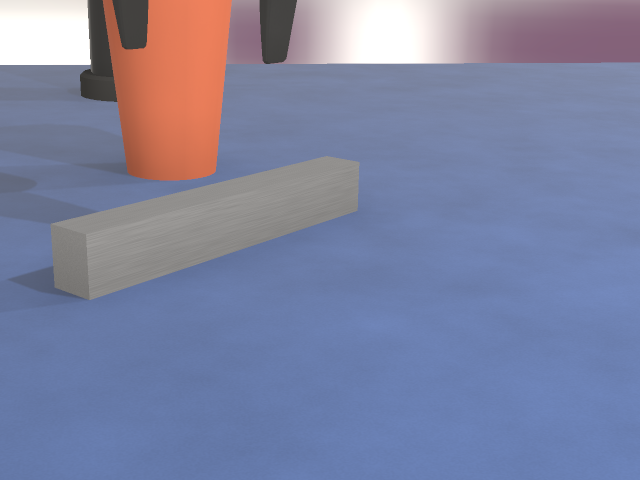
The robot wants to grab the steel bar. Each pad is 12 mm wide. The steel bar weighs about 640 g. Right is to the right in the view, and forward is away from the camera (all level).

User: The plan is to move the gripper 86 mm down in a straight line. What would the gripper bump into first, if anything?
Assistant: The table
